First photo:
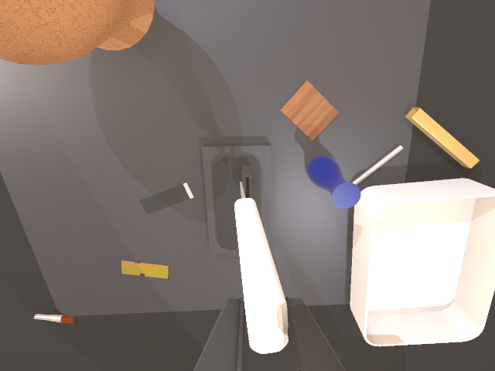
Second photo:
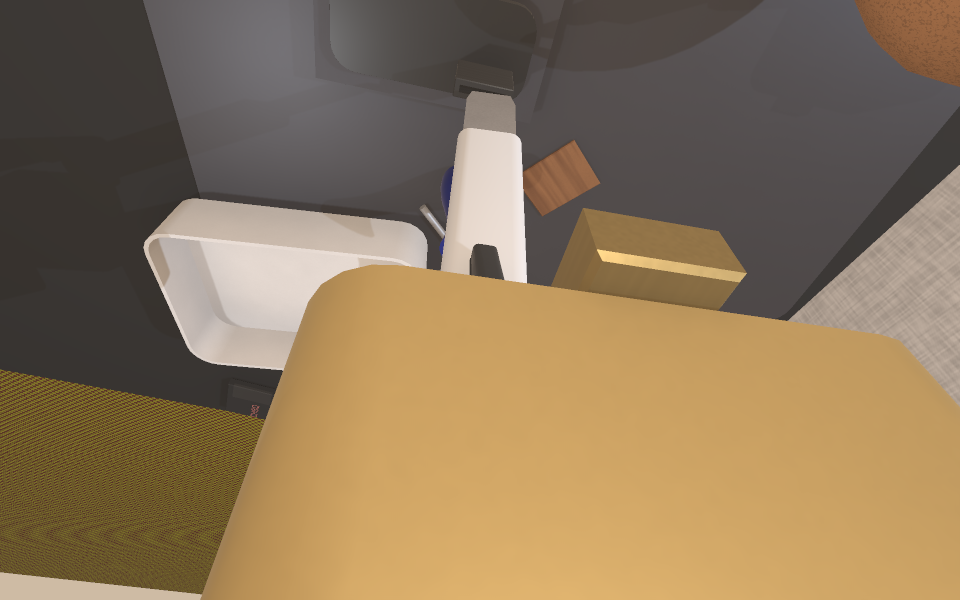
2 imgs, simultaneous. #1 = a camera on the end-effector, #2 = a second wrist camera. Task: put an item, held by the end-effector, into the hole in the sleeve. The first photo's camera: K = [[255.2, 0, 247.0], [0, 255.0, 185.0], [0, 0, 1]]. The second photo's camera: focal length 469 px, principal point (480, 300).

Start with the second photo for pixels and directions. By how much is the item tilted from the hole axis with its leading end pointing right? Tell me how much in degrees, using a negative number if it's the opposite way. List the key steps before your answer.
Leading end at (491, 94)
50 mm back along its center line: (488, 160)
If it were straight, that would be at (490, 146)
The difference has a component of 2.2 px left
At about 2.89 px/mm, that's 2.2 / 2.89 = 0.8 mm
Its rear end leans asin(0.8 / 50) = 1° that way, so its leading end points right
=> 1

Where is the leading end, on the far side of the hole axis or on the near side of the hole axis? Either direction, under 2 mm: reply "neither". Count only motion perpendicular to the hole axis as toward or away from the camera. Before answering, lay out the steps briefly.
The second photo: leading end at (491, 94), hole at (483, 93)
The first photo: leading end at (241, 191), hole at (247, 189)
Let g be the gap along the axis, d the offset away from the second photo's camera, and s the offset to the right in the second photo
s ≈ 3.5 mm
In the second photo it looks 0.2 mm out along the axis: 0.33 g + 0.95 d - 0.02 s = 0.2
In the first photo it looks 1.6 mm out along the axis: 0.35 g - 0.23 d - 0.91 s = 1.6
Solving: g = 11.3 mm, d = -3.6 mm
=> Near side

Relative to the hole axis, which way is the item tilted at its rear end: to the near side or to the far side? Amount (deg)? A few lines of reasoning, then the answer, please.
If it were straight, the item would be seen about 19° from end-on
It's seen about 25° from end-on
Its rear end leans 25 - 19 = 6° to the far side, so its leading end points to the near side
=> Far side, 6°

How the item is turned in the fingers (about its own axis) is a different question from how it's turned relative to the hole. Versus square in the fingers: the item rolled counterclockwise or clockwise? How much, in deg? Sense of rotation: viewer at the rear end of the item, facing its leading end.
Counterclockwise, 4°

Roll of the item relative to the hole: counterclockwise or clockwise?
Counterclockwise

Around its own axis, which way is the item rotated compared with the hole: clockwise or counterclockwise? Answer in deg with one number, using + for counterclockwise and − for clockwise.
4
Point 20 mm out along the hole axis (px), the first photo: (246, 199)
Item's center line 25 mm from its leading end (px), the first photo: (244, 205)
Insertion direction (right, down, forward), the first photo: [0.02, -0.34, 0.94]
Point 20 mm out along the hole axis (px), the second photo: (482, 110)
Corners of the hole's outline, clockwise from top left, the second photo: (459, 84), (507, 95), (506, 102), (458, 92)
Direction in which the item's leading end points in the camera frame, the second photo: [0.04, -0.75, 0.66]
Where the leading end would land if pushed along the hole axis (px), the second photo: (491, 85)
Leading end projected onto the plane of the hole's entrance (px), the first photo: (242, 186)
